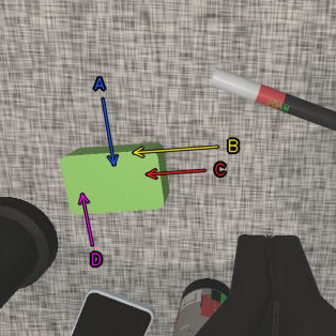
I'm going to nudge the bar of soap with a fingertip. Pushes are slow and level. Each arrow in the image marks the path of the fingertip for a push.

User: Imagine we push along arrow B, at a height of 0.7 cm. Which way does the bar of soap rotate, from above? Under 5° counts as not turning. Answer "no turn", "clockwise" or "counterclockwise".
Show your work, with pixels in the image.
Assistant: The push goes from [217, 146] to [134, 152].
In the image, it goes mostly left.
The center of mass is at [117, 177].
The push's line passes above the center of mass.
Pushing left, above the center of mass, turns it counterclockwise.
Answer: counterclockwise
